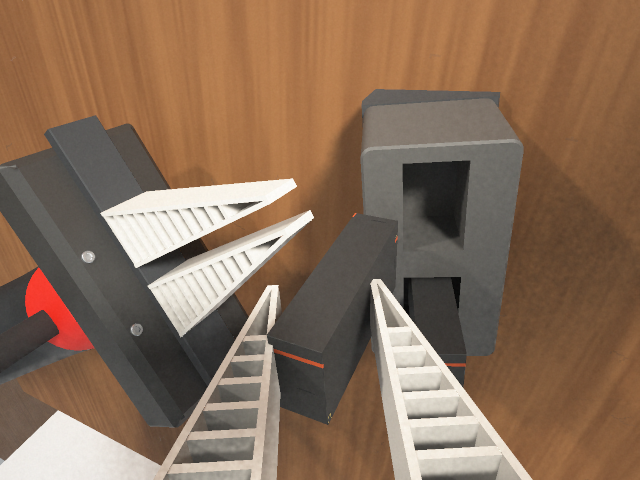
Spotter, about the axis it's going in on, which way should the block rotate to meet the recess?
Counterclockwise

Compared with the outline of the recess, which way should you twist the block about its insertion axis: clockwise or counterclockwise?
Twist it counterclockwise.

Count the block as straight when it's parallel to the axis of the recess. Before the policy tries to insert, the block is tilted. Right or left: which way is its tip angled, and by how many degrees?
Right, 19 degrees

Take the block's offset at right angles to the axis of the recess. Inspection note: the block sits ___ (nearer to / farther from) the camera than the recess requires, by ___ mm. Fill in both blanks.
Farther from, 9.1 mm

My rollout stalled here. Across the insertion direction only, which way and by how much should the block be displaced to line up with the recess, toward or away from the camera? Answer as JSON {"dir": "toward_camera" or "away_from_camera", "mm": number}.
{"dir": "toward_camera", "mm": 9.1}

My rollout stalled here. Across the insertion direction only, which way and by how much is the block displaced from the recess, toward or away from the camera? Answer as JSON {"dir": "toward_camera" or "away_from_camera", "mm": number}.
{"dir": "away_from_camera", "mm": 9.1}

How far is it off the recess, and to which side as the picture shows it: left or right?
18.2 mm to the left
